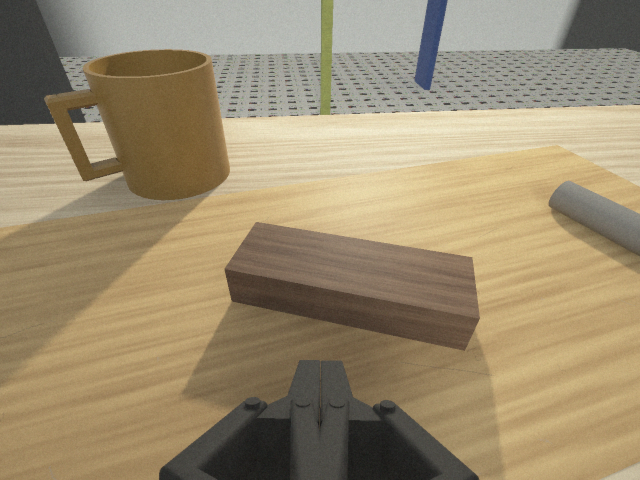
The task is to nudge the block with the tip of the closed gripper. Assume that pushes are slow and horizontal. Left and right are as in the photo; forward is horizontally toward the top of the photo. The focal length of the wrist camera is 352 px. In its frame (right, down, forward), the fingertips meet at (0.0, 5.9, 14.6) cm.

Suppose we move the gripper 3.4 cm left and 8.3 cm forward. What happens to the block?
It slides, and turns clockwise by about 30° (seen from above).

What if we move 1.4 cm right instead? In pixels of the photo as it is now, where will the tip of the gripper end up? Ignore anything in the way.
(354, 382)

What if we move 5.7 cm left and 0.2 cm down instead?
(184, 384)
